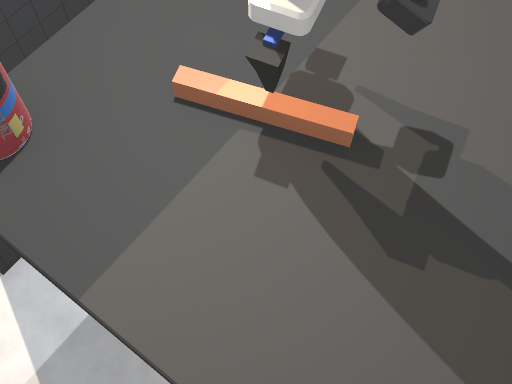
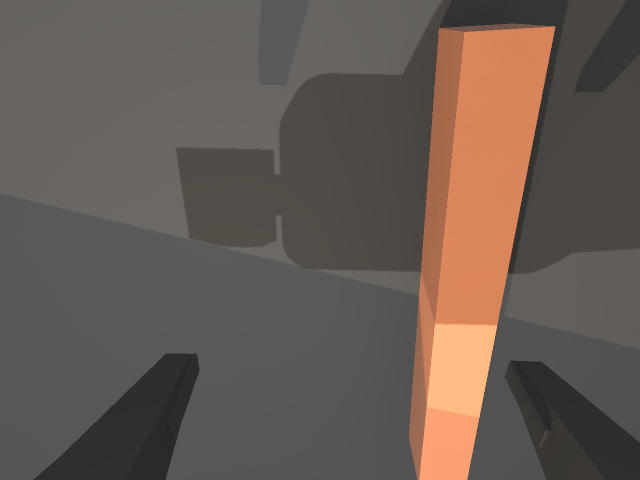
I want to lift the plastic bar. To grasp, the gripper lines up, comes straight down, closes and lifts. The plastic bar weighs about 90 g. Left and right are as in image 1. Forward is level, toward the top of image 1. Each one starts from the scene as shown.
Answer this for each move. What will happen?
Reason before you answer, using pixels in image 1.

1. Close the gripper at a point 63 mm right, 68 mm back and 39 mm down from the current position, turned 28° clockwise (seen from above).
Open fingertips: [321, 159] and [386, 111]
Their height above the table: 13 mm
Way in: clear.
The fingers overlap it by 12 mm from their tips.
They meet a corner or a slope.
That's too steep for friction to hold.
Answer: It slips out as the fingers close.

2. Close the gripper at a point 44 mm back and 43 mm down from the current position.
Open fingertips: [272, 150] and [304, 84]
Their height above the table: 9 mm
Way in: clear.
The fingers overlap it by 17 mm from their tips.
Width at the pads: 21 mm
Once gripped, the pads press on it head-on.
Weight: about 90 g
Center of mass: [263, 105], 27 mm horizontally from the middle of where it's gripped
The pads can hold that.
Answer: It's held firmly, and lifts cleanly.

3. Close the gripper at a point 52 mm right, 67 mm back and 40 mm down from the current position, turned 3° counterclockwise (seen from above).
Open fingertips: [330, 171] and [356, 100]
Their height above the table: 12 mm
Way in: clear.
The fingers overlap it by 14 mm from their tips.
Width at the pads: 20 mm
Once gripped, the pads press on it head-on.
Weight: about 90 g
Center of mass: [263, 105], 84 mm horizontally from the middle of where it's gripped
The pads can hold that.
Answer: It's held firmly, and lifts cleanly.

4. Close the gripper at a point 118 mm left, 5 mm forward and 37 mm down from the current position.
Open fingertips: [152, 104] and [190, 41]
Their height above the table: 15 mm
Way in: clear.
Between the pads: nothing. They close 5 mm to the side of it.
Answer: The fingers miss it, and close on air.

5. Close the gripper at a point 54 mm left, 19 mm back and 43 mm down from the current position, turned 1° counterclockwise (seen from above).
Open fingertips: [217, 128] and [251, 63]
Their height above the table: 9 mm
Way in: clear.
The fingers overlap it by 16 mm from their tips.
Width at the pads: 20 mm
Once gripped, the pads press on it head-on.
Weight: about 90 g
Center of mass: [263, 105], 33 mm horizontally from the middle of where it's gripped
The pads can hold that.
Answer: It's held firmly, and lifts cleanly.

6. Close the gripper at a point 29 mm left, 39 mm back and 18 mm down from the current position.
Open fingertips: [241, 131] and [277, 63]
Their height above the table: 34 mm
Way in: clear.
Between the pads: nothing. They close 9 mm short of it.
Answer: The fingers miss it, and close on air.
